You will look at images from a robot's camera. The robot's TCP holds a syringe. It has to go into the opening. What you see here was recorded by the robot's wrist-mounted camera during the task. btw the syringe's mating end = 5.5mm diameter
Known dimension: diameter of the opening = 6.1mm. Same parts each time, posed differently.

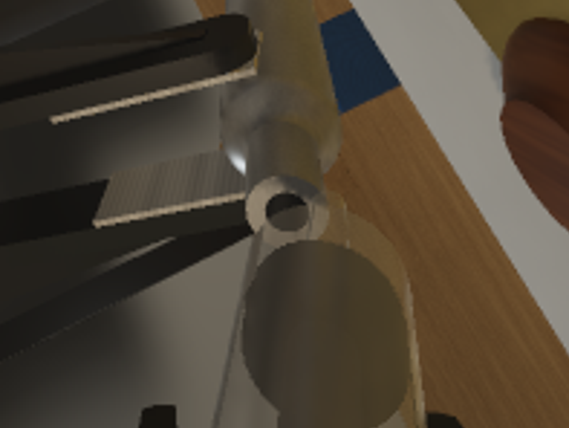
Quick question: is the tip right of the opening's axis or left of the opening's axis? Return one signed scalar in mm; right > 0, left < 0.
+5.8
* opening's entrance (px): [287, 212]
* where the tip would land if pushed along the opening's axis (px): [326, 190]
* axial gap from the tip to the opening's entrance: 3.3 mm

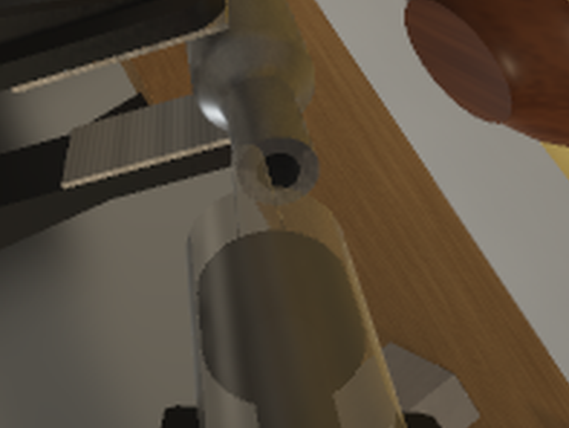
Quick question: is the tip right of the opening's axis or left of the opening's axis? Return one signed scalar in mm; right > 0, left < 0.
-3.7
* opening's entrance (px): [278, 171]
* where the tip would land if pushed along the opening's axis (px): [244, 148]
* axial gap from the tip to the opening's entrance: 2.0 mm

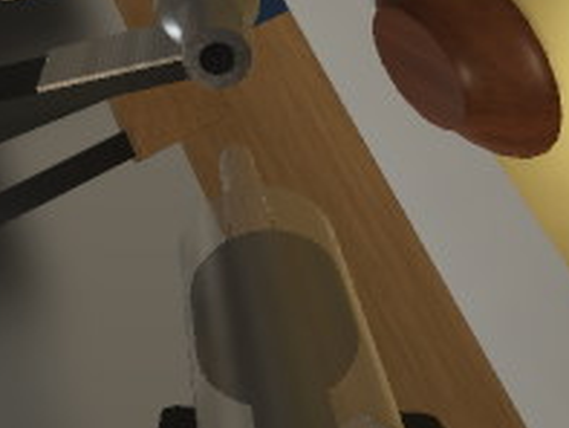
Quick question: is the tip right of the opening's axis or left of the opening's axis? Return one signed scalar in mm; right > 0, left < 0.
0.0
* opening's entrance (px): [217, 58]
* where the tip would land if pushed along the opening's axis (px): [217, 58]
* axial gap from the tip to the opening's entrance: 24.5 mm

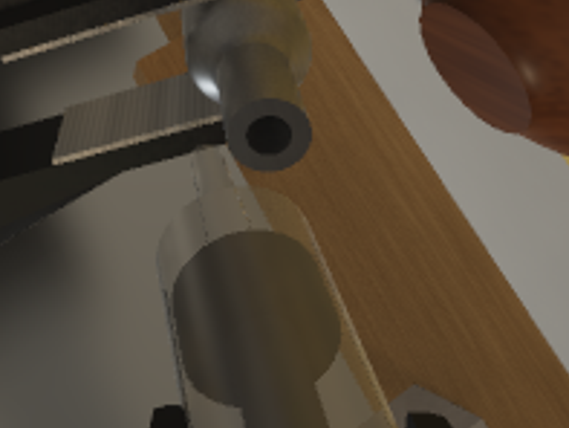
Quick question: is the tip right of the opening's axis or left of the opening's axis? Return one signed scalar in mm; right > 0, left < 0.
-8.8
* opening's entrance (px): [269, 135]
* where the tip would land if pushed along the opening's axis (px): [206, 156]
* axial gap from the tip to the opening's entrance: 0.4 mm

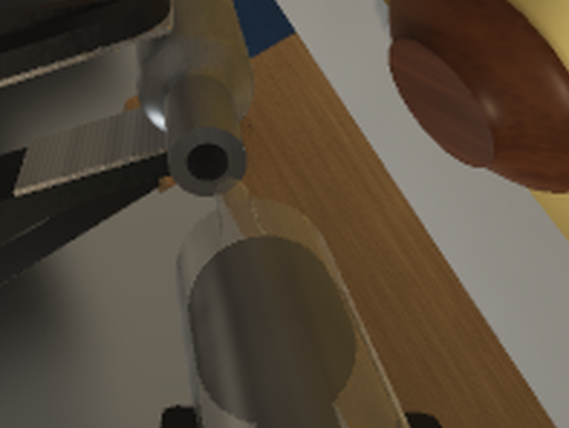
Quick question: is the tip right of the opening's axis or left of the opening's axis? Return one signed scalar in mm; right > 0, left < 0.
+2.4
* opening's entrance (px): [207, 162]
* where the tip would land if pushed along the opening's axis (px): [224, 163]
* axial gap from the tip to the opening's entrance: 6.3 mm

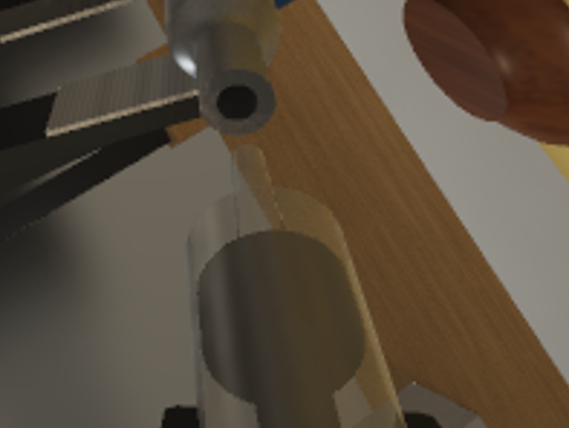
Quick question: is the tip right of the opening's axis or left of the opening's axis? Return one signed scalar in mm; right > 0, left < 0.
-0.2
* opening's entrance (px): [237, 102]
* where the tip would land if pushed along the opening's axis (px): [236, 103]
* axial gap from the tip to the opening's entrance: 11.9 mm

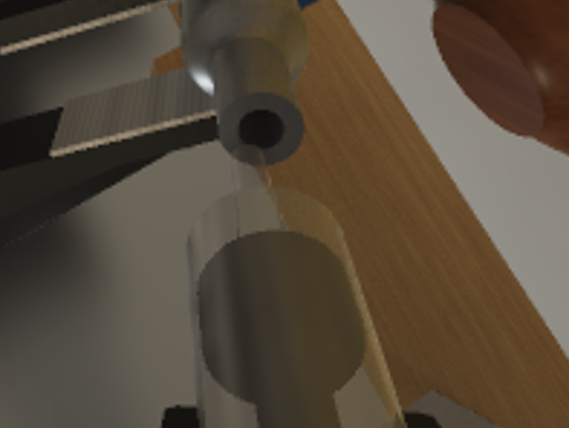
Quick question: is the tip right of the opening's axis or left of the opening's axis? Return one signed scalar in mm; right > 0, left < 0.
-2.5
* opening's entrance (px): [261, 129]
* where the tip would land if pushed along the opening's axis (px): [246, 157]
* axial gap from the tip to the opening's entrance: 0.2 mm

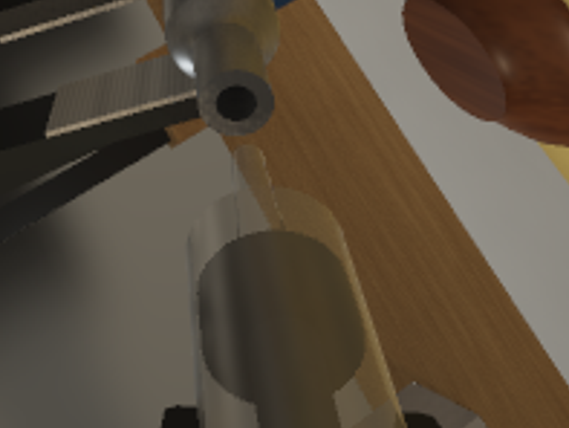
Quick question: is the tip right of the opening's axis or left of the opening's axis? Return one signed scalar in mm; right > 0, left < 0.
0.0
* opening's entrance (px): [236, 103]
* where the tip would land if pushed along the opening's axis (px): [236, 103]
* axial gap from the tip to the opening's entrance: 11.9 mm
